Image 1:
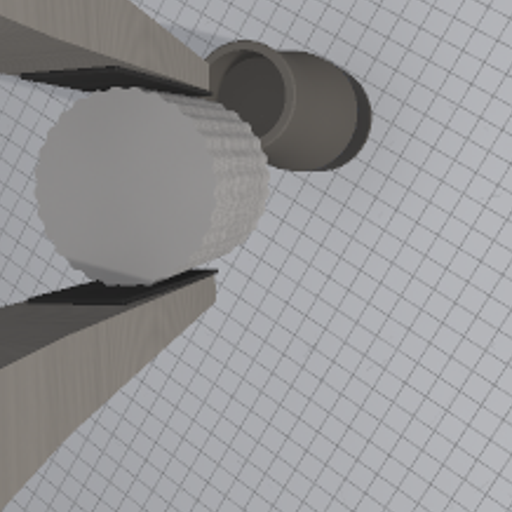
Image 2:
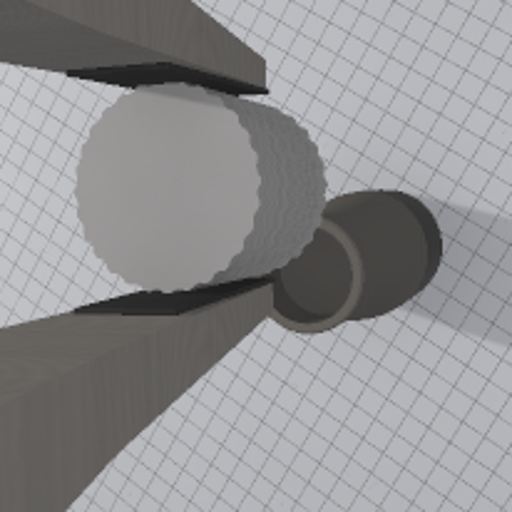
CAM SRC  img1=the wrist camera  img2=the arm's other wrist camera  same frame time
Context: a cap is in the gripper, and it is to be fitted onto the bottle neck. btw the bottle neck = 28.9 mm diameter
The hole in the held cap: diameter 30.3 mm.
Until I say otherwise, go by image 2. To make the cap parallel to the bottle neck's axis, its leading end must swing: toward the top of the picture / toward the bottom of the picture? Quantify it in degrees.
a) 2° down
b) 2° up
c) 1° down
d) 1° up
b
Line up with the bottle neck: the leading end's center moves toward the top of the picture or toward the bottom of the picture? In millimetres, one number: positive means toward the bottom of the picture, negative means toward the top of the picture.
21
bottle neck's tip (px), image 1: [241, 96]
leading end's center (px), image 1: [192, 180]
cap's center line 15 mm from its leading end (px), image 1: [160, 183]
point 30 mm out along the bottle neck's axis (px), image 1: [190, 81]
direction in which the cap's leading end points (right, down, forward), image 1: [0.24, -0.03, 0.97]
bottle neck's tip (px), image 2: [305, 274]
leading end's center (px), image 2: [246, 189]
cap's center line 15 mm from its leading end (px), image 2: [208, 187]
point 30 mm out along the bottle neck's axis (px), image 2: [252, 293]
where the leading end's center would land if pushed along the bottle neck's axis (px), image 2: [302, 186]
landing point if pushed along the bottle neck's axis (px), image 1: [244, 179]
